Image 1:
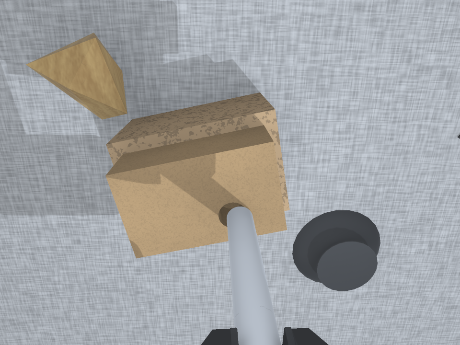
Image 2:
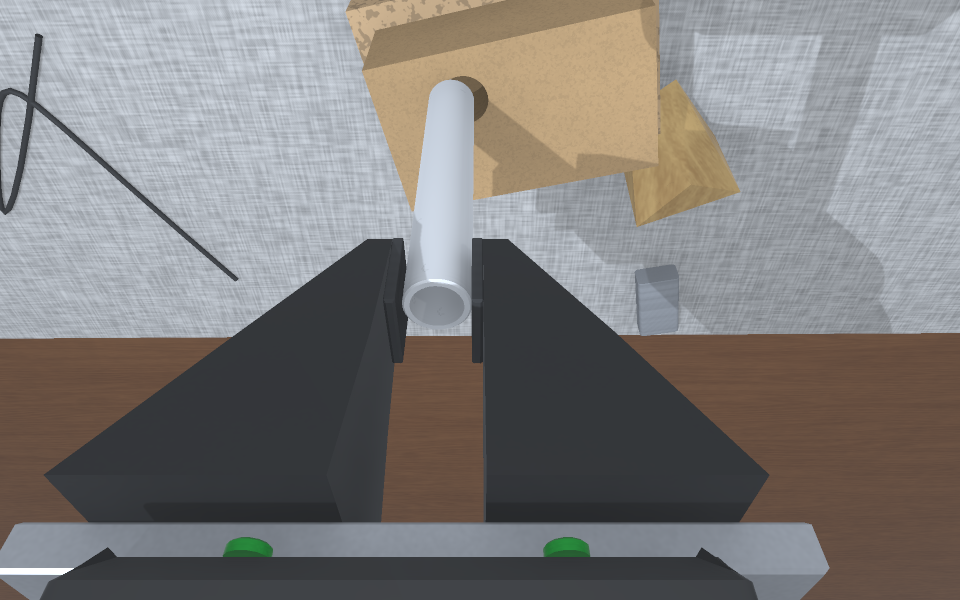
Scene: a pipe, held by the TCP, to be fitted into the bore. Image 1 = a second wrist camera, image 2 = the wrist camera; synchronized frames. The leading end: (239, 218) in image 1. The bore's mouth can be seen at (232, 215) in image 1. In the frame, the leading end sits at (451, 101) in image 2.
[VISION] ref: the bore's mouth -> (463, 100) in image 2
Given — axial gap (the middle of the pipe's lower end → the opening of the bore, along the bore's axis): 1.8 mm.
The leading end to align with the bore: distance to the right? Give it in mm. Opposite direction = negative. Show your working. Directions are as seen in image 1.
Leading end at (239, 218), bore at (232, 215)
Gap along the axis ≈ 1.8 mm
Pushed straight in, it lands at (239, 216)
Its miss has a component of 6.5 px to the right
Scale that way ≈ 2.01 px/mm
Offset = 6.5 / 2.01 = 3.2 mm
Final answer: -3.2
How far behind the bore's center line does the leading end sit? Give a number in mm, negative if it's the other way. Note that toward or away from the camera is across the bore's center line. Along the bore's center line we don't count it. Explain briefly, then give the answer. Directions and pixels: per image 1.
Image 1: leading end at (239, 218), bore at (232, 215)
Image 2: leading end at (451, 101), bore at (463, 100)
Let g be the gap along the axis, d the offset away from image 1's camera, and s the offset to the right in image 1
s ≈ 3.2 mm
In image 1 it looks 1.7 mm out along the axis: 0.5 g + 0.87 d - 0.02 s = 1.7
In image 2 it looks 0.5 mm out along the axis: 0.42 g - 0.89 d + 0.17 s = 0.5
Solving: g = 1.9 mm, d = 0.9 mm
Final answer: 0.9
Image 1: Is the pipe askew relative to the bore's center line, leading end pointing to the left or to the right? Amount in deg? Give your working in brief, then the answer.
Leading end at (239, 218)
50 mm back along its center line: (250, 290)
If it were straight, that would be at (250, 290)
The difference has a component of 0.0 px to the left
At about 2.87 px/mm, that's 0.0 / 2.87 = 0.0 mm
Its tail end leans asin(0.0 / 50) = 0° that way
Final answer: 0 degrees
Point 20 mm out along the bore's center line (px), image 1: (235, 238)
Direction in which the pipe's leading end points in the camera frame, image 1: [-0.03, -0.37, 0.93]
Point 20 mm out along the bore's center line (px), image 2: (462, 134)
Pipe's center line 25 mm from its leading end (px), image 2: (448, 146)
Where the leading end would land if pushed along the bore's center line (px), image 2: (451, 99)
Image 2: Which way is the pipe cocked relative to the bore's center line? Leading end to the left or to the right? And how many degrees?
0 degrees
